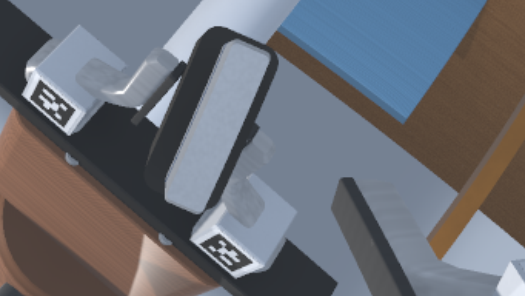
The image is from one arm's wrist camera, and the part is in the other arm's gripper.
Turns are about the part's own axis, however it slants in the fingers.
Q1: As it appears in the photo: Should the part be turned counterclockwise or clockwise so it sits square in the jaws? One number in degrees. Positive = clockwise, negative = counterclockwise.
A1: +16.9

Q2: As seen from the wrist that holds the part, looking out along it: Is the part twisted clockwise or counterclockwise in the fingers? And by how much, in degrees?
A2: 16.9° clockwise

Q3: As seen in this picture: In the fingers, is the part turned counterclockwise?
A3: Yes

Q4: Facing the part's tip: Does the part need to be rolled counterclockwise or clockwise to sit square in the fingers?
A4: Clockwise
